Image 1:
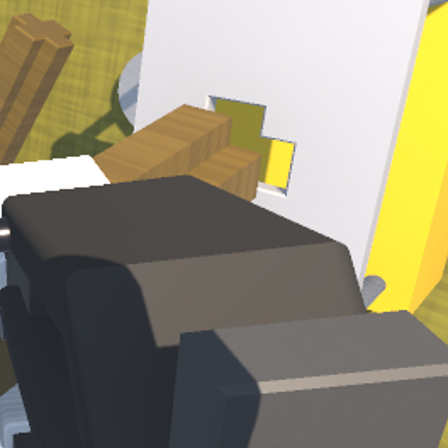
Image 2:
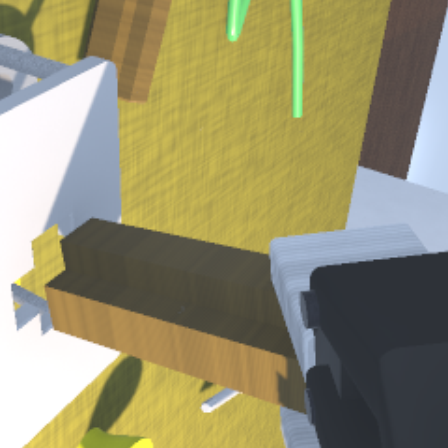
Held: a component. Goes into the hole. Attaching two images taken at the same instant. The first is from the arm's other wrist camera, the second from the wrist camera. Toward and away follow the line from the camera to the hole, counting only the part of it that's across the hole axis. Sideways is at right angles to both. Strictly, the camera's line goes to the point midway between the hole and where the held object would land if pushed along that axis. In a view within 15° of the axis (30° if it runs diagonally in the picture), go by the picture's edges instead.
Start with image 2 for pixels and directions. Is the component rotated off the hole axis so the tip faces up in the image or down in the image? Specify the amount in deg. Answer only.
9° down
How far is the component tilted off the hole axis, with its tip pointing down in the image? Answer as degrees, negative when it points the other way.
9
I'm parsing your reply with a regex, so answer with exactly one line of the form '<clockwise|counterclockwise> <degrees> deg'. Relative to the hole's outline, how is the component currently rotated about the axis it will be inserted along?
clockwise 2 deg
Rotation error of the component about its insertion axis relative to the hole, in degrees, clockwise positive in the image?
+2
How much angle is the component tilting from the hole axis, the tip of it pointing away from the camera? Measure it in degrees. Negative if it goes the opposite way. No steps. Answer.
6
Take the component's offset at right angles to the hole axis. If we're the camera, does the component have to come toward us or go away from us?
toward us
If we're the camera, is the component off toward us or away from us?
away from us
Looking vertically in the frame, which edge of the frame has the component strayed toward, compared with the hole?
The top edge
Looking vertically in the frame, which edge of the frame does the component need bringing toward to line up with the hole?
The bottom edge
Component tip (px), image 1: (204, 157)
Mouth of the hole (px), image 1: (226, 155)
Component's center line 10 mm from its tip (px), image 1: (181, 172)
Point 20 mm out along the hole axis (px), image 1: (187, 173)
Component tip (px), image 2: (82, 277)
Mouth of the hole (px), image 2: (57, 275)
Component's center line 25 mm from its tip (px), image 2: (172, 301)
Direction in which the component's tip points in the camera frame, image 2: [-0.81, -0.14, 0.57]
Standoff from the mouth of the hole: 5.4 mm
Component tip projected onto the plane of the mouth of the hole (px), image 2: (65, 268)
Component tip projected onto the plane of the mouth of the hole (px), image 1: (214, 152)
